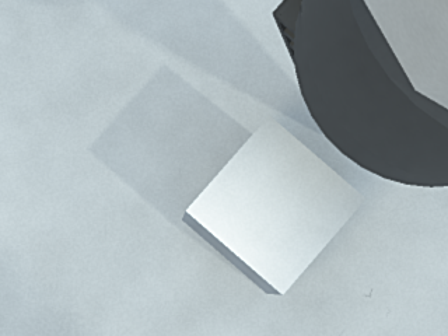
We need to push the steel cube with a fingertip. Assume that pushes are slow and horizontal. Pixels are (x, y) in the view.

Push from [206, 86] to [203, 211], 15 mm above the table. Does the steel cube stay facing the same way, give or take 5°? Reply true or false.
false
